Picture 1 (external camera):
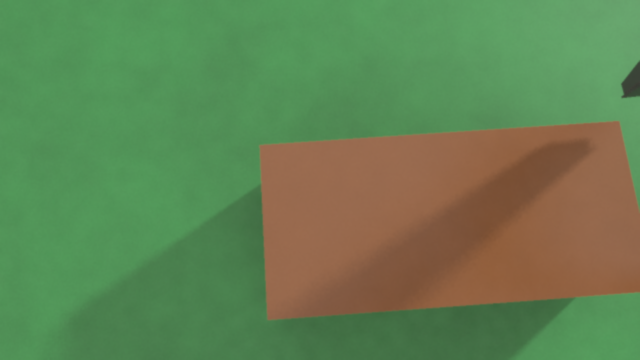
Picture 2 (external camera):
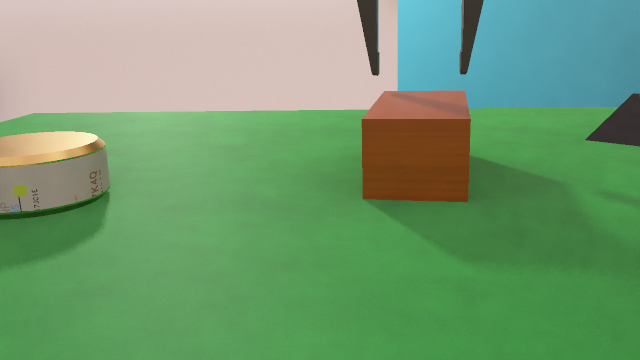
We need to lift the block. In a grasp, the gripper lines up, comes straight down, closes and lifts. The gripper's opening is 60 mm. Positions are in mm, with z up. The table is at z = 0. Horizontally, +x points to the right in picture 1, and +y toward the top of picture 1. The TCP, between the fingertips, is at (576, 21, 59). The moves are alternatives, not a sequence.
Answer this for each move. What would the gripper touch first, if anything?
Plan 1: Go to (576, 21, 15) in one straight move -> The block
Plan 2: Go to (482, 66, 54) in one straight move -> Nothing
